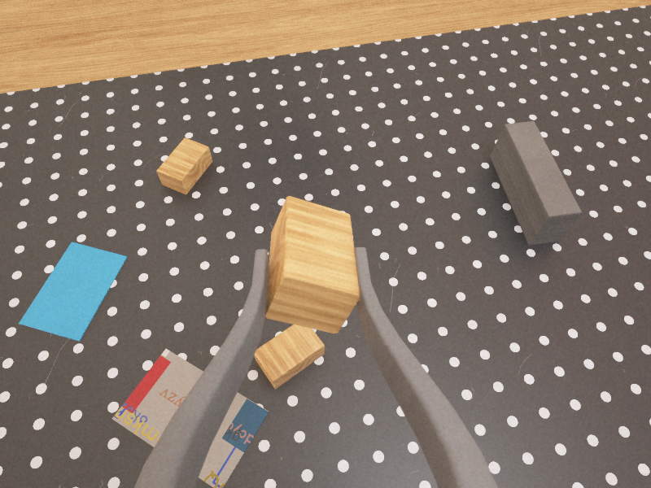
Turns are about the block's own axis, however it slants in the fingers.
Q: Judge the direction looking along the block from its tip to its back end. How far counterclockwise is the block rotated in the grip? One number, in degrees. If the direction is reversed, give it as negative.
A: 22

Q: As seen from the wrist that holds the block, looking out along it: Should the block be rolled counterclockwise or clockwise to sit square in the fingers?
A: Counterclockwise

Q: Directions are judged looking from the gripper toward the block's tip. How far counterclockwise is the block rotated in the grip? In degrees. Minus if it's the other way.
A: -22
